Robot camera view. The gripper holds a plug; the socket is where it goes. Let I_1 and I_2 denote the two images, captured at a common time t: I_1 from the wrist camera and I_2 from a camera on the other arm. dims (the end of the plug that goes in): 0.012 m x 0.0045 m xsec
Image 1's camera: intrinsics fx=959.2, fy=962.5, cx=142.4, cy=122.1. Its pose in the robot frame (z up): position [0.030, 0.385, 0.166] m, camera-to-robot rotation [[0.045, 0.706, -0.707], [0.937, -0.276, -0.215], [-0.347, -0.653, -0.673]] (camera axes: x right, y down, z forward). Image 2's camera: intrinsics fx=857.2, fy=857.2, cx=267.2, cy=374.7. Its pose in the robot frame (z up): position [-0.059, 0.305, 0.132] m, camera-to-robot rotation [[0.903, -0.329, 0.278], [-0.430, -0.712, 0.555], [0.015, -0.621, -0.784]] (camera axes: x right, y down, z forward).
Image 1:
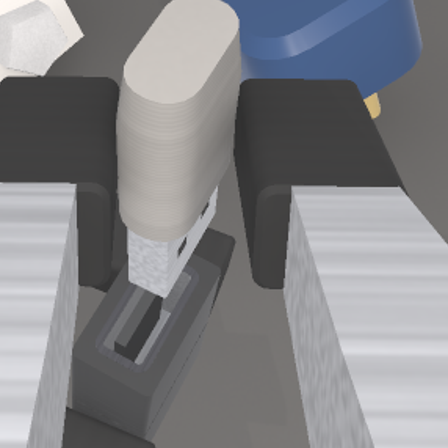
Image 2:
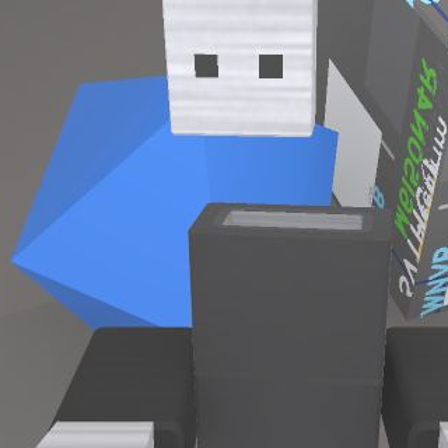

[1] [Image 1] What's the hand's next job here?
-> Tilt the plug's back end 3 degrees right, pivoting on its tip. Move the plug 2 mm left and 4 mm towards the camera. Then slide it straight in.

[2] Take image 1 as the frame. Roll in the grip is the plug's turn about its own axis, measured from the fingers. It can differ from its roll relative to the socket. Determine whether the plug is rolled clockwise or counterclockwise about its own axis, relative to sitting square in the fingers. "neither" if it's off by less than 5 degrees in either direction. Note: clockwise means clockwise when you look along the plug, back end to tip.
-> clockwise

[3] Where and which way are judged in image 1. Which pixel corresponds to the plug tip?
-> (172, 246)

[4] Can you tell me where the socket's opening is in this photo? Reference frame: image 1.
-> (148, 309)

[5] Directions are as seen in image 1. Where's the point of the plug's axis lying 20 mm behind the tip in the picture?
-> (178, 134)

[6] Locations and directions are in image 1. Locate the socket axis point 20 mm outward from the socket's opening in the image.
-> (160, 220)

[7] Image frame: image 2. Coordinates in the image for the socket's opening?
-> (293, 220)

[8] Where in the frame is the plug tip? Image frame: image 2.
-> (244, 130)

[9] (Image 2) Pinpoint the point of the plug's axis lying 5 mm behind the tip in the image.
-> (242, 69)

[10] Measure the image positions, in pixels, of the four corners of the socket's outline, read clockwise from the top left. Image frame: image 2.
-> (230, 210), (363, 215), (361, 230), (221, 225)

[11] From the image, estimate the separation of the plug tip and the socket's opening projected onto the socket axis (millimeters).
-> 8

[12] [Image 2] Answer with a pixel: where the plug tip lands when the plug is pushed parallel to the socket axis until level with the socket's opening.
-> (245, 218)

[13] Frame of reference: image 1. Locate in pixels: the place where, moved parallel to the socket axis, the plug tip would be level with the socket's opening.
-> (167, 279)

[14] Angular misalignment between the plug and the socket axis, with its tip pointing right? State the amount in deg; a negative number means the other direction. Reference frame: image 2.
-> +1

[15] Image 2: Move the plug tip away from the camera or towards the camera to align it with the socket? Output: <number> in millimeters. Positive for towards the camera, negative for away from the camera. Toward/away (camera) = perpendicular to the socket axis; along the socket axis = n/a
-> +1

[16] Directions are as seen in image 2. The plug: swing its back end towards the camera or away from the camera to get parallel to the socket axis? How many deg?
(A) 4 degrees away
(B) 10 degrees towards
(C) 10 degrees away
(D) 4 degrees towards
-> A
